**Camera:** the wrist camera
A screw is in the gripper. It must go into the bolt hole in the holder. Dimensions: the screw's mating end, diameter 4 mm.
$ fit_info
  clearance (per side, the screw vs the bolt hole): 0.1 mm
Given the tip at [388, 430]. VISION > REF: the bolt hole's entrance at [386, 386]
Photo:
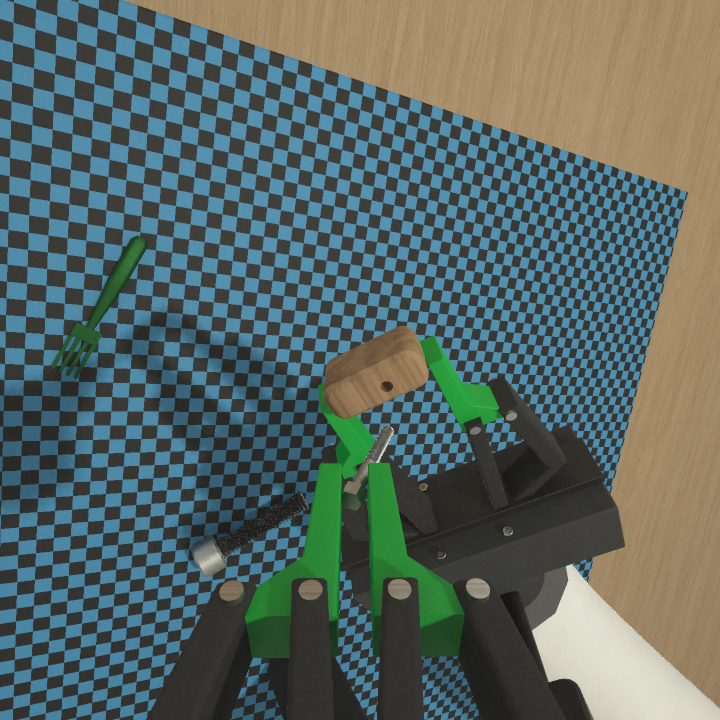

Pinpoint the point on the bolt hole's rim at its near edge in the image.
[386, 381]
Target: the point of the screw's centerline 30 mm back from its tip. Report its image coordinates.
[352, 495]
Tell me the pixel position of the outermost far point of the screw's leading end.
[388, 436]
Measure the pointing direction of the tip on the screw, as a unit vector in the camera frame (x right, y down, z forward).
[0.35, -0.44, 0.83]
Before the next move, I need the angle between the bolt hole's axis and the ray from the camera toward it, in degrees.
31.8°
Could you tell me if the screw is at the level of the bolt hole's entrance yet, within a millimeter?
No
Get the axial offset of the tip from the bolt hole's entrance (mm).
20.7 mm
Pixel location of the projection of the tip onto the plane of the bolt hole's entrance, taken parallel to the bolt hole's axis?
[384, 394]
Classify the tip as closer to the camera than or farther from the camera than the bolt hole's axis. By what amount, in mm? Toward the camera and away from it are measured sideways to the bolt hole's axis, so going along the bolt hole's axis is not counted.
Farther, 3.0 mm
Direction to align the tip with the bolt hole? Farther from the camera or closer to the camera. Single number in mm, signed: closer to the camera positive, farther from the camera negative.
+3.0
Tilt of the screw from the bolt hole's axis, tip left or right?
Right
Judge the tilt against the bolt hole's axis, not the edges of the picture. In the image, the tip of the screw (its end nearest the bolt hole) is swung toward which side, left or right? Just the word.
right
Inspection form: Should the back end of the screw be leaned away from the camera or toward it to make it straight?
The back end should be leaned 2.8° away from the camera.
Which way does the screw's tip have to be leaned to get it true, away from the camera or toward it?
Toward
